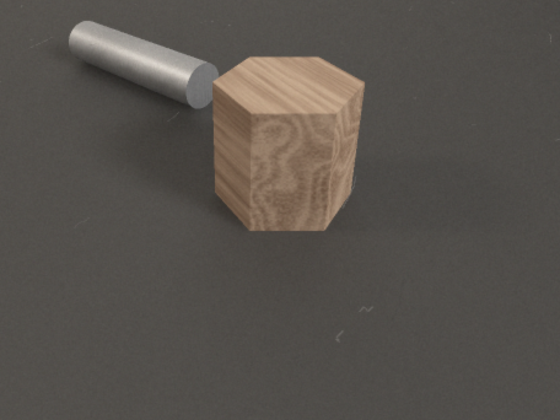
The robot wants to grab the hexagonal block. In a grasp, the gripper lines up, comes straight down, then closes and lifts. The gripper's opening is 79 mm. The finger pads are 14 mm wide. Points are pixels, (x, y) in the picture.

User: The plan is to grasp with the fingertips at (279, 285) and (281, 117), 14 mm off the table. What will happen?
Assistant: It's held firmly, and lifts cleanly.
